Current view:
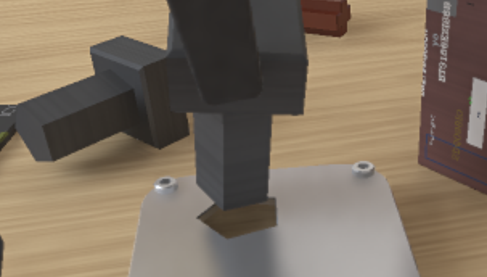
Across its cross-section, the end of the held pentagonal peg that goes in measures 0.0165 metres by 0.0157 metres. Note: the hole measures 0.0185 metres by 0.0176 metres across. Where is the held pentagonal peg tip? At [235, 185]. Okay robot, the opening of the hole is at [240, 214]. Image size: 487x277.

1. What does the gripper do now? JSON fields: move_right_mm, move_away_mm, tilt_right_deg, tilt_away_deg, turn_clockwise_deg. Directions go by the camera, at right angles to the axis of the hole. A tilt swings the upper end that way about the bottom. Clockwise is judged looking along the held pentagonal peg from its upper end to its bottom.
{"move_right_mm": 0.4, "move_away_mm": -4.7, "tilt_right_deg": -6, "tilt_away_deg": 14, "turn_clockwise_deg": 0}
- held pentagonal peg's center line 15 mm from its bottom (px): [235, 132]
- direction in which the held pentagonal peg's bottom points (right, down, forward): [-0.10, 0.61, 0.78]
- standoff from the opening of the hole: 4.8 mm
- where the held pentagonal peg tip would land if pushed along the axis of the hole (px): [237, 203]
